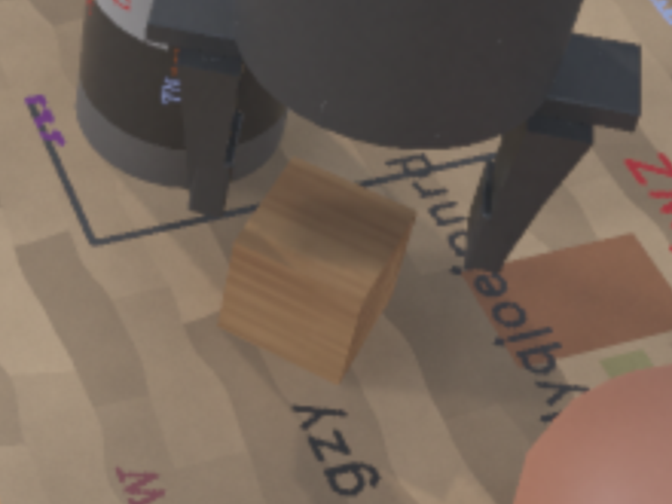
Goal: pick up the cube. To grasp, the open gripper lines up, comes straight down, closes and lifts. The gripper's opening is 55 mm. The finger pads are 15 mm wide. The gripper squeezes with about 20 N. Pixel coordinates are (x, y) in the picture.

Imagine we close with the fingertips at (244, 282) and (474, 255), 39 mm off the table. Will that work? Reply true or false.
false
